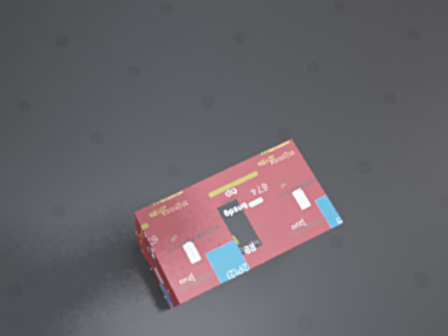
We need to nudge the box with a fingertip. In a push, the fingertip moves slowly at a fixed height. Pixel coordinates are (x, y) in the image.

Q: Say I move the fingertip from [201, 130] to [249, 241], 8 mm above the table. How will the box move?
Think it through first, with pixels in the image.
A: In the image, it goes mostly down.
The center of mass is at [224, 233]. Projected to the push's height, it's at [217, 241].
The push's line passes right of the center of mass.
Pushing down, right of the center of mass, turns it clockwise.
Answer: It slides, and turns clockwise by about 20° (seen from above).
